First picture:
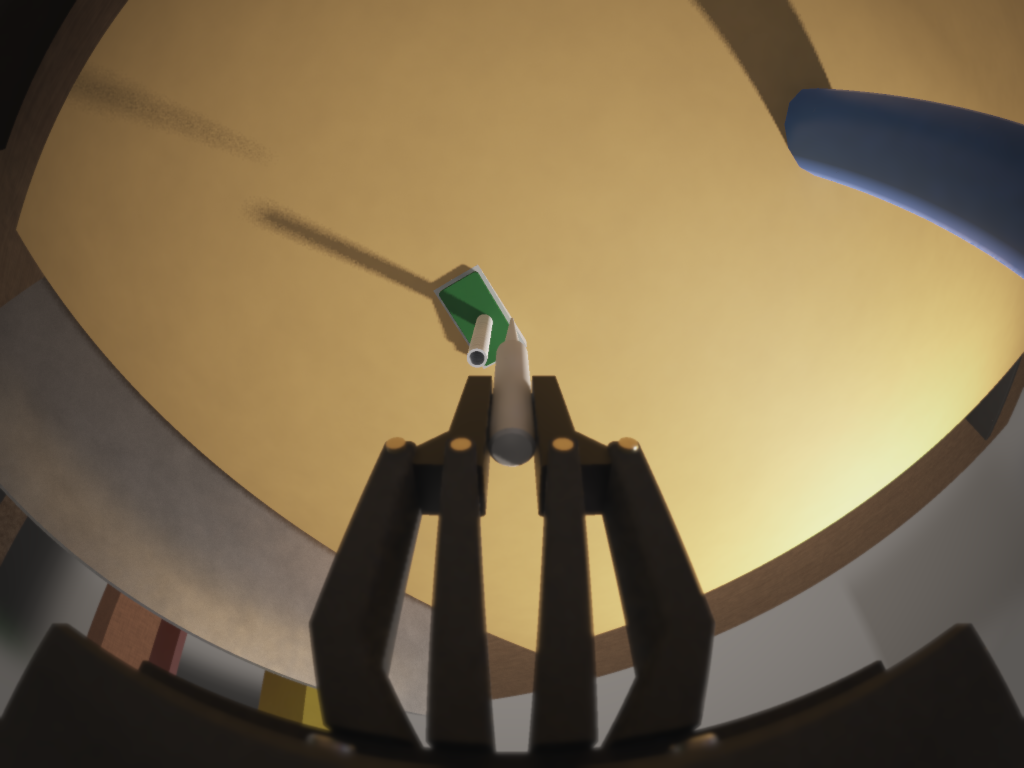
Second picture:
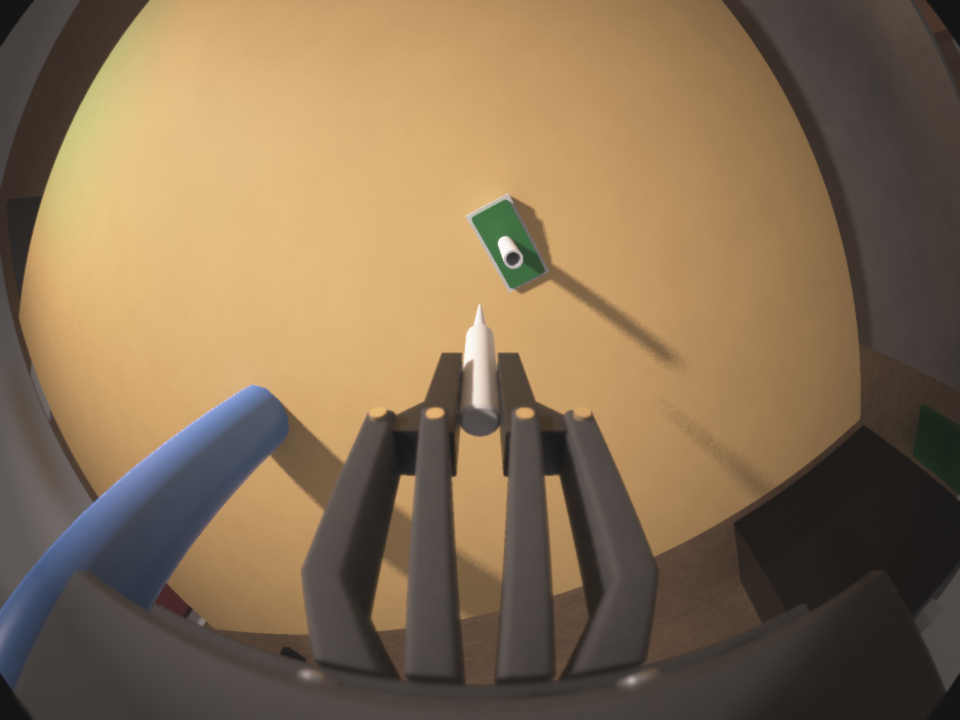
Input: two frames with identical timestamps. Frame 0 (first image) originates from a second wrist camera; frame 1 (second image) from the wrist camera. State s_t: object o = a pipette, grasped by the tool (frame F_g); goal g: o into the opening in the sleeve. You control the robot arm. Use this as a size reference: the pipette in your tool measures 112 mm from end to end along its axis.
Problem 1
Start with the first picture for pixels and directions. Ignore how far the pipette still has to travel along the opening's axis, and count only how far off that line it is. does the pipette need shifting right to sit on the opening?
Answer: no
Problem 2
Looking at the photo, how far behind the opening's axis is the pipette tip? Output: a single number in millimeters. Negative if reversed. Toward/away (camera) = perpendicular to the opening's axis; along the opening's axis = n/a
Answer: -28.0
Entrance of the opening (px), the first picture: (476,358)
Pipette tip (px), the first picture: (512,319)
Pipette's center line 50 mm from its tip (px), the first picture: (512,357)
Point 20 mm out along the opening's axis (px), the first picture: (473,373)
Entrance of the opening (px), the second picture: (513,259)
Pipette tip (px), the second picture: (479,305)
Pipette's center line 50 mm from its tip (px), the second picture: (479,339)
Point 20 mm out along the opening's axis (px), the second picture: (516,265)
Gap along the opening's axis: 9.4 mm
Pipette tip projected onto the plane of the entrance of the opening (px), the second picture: (479,300)
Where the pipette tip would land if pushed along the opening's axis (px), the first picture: (512,313)
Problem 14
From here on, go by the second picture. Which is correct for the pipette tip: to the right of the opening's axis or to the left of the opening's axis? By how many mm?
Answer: Left, 19.5 mm
